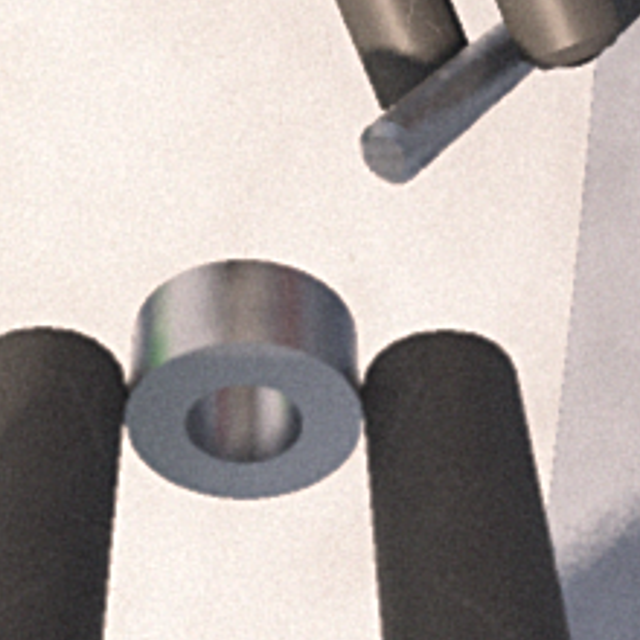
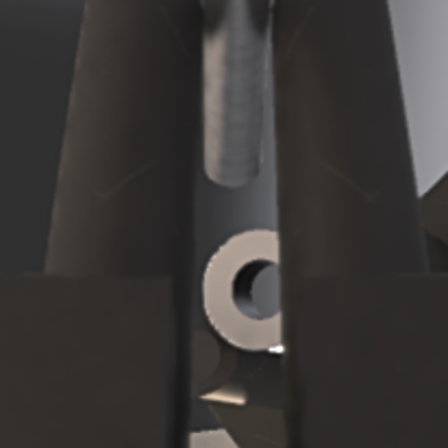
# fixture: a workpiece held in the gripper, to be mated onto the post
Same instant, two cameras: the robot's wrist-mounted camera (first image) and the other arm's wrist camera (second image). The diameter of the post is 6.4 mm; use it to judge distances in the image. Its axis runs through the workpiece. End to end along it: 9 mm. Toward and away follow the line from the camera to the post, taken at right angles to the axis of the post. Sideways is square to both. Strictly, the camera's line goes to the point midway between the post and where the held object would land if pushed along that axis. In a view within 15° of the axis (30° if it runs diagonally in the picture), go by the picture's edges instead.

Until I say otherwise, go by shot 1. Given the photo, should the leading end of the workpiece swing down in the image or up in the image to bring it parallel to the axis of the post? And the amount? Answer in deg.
down, 31 degrees
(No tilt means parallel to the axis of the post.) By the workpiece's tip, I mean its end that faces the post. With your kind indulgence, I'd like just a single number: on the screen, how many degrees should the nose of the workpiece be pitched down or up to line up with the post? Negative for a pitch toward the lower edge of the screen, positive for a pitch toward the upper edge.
-31°
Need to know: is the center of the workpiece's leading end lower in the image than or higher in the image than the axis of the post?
lower
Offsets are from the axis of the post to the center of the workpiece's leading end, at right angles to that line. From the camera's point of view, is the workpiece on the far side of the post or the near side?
The near side
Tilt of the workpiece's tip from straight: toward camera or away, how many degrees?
Away, 13°
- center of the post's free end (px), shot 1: [383, 157]
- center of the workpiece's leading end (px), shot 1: [244, 339]
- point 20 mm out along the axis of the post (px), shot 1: [265, 258]
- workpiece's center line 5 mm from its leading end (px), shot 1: [244, 388]
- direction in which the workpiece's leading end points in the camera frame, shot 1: [0.00, -0.71, 0.70]
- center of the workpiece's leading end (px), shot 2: [260, 289]
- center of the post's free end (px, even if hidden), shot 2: [232, 169]
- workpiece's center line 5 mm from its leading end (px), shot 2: [271, 291]
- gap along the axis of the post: 30.7 mm
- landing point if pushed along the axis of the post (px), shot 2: [269, 152]
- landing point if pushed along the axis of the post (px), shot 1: [431, 170]
